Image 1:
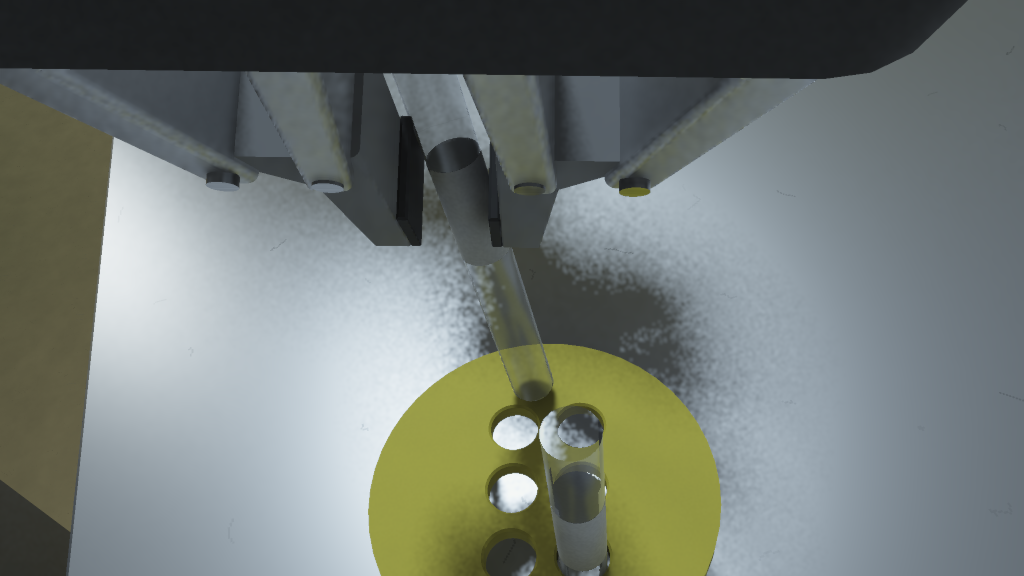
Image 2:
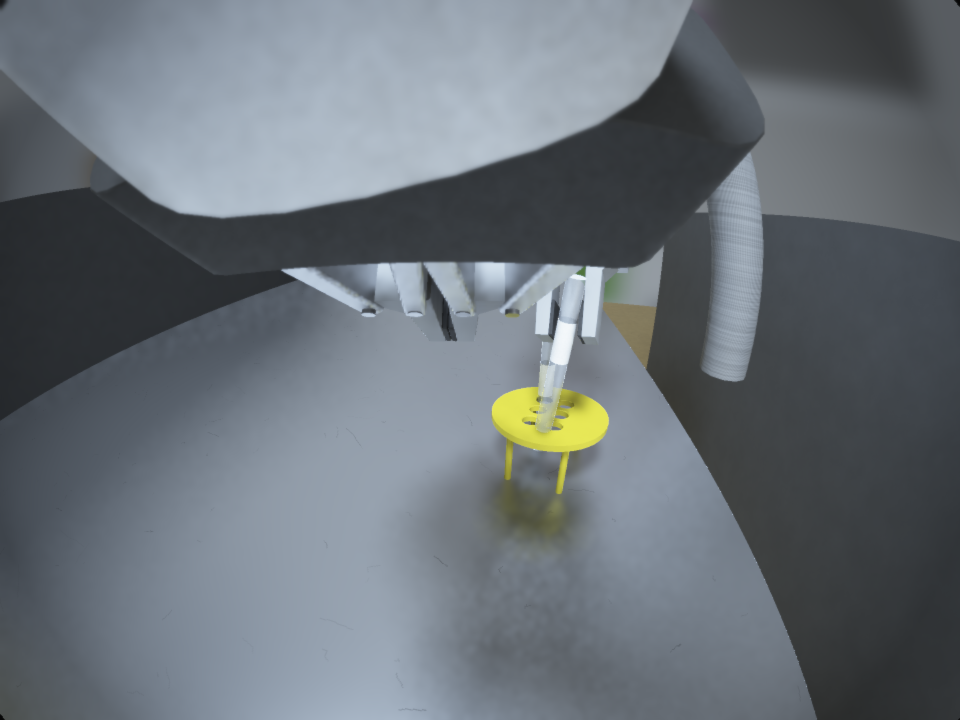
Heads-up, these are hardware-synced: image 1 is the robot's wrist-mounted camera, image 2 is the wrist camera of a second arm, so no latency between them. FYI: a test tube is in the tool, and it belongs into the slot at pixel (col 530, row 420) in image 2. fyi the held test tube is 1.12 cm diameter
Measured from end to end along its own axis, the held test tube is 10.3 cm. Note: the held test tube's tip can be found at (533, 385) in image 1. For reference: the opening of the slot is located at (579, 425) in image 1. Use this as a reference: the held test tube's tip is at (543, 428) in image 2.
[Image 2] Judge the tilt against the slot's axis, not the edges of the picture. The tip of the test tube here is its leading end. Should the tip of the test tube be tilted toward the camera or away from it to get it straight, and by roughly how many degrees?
Toward the camera, 5°

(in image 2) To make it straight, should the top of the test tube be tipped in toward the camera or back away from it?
It should be tipped 5 degrees back away from the camera.

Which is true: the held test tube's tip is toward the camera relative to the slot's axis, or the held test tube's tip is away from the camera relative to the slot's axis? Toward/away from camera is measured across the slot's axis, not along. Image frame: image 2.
toward

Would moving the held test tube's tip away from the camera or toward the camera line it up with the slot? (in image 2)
away

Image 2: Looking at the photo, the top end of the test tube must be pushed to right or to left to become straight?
left
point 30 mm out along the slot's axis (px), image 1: (574, 359)
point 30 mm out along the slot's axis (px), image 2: (534, 381)
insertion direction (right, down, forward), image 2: [-0.02, 0.93, 0.37]
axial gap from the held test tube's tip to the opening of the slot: 3 mm
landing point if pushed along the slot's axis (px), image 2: (542, 431)
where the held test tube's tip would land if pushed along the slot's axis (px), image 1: (534, 391)

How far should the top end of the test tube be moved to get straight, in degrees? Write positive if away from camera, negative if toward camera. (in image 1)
-5°
